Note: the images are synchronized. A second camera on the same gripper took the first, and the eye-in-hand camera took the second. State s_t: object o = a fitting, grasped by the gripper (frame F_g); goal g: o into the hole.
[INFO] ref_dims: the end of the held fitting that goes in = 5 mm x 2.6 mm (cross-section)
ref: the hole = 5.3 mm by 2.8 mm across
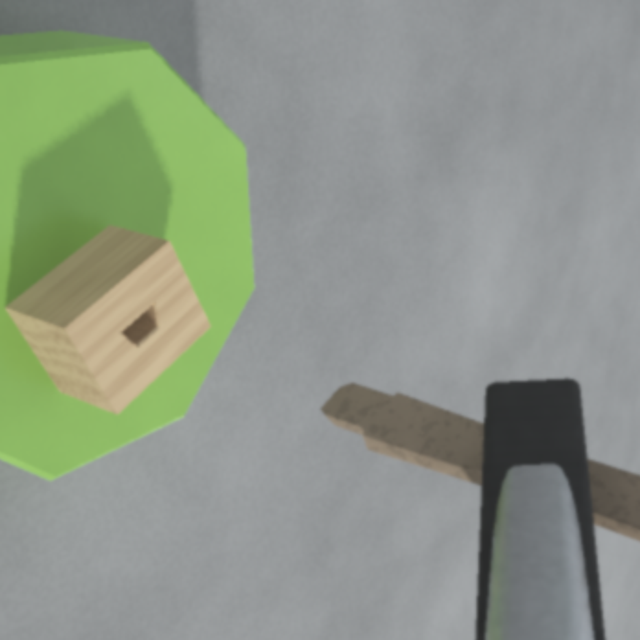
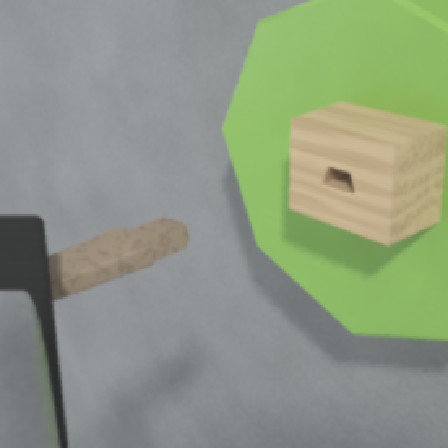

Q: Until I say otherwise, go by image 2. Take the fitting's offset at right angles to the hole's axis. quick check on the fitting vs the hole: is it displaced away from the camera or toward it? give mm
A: toward the camera, 1.4 mm
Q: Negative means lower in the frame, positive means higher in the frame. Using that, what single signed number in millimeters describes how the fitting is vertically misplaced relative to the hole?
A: +1.8 mm
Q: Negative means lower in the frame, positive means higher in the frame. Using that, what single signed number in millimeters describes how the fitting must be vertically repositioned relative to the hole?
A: -1.8 mm
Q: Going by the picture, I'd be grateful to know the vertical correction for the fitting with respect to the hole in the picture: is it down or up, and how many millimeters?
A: Down, 1.8 mm
